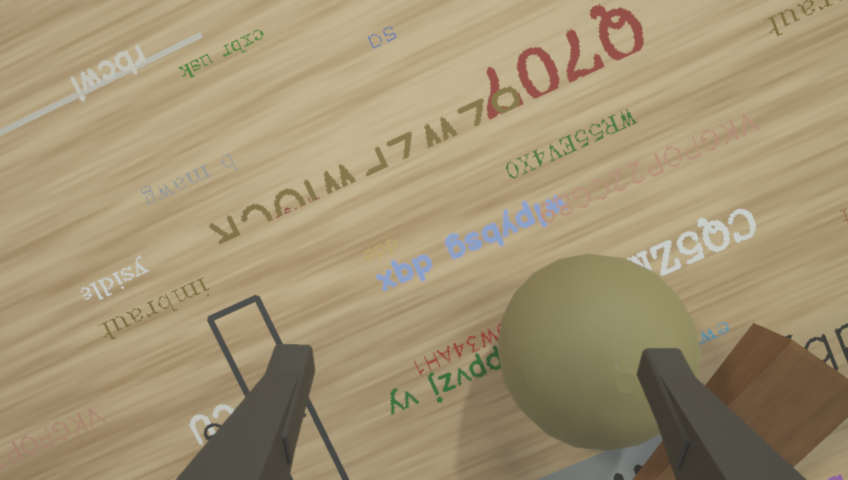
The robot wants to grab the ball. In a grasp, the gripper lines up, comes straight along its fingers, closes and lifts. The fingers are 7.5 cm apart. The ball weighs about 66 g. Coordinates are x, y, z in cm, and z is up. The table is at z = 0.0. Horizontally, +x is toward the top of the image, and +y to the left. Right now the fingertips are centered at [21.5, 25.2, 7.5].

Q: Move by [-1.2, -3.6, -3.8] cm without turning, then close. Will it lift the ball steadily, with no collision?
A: Yes

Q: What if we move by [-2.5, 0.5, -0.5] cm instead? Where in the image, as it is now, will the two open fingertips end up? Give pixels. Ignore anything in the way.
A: [299, 449] and [607, 454]

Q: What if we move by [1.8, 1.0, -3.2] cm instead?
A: [302, 262] and [564, 264]

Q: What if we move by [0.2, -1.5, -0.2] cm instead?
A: [379, 347] and [700, 350]

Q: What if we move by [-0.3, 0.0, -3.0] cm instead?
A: [336, 336] and [600, 339]

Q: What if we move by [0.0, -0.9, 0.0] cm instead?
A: [352, 357] and [677, 361]

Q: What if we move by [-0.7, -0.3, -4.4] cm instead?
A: [354, 335] and [596, 338]

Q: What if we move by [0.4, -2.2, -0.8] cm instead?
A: [410, 331] and [719, 334]

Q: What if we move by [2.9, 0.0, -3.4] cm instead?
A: [337, 224] and [599, 226]
